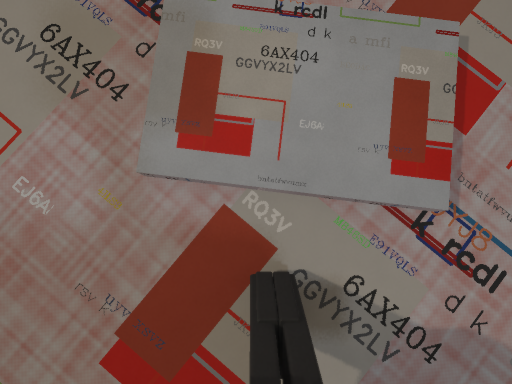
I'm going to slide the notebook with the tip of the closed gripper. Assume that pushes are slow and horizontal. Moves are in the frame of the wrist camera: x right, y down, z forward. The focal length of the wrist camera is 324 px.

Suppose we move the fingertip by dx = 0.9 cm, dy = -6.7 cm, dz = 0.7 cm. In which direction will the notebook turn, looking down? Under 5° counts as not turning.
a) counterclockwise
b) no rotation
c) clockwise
b

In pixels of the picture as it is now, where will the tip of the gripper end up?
[290, 150]

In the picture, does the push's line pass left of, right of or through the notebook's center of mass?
Through it
